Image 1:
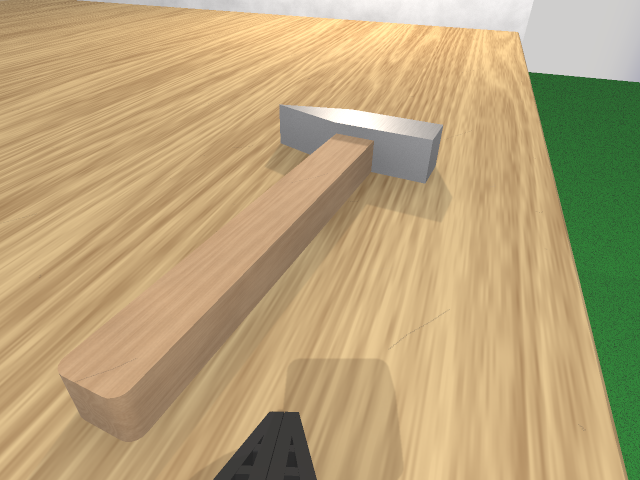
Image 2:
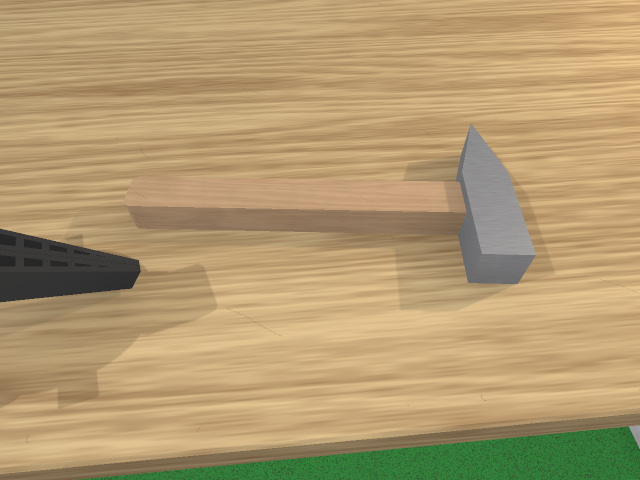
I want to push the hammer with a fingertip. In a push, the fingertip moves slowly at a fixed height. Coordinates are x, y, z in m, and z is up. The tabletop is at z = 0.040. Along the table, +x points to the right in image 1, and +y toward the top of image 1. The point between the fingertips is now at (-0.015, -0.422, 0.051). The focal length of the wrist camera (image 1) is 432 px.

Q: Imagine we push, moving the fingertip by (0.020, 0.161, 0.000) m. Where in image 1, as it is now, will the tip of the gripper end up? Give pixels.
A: (335, 182)

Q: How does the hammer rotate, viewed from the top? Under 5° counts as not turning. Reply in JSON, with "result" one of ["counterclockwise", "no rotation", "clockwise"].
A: {"result": "clockwise"}

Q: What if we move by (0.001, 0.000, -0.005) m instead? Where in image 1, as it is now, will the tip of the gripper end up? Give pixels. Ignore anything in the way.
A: (285, 448)

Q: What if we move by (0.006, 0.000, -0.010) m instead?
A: (303, 458)
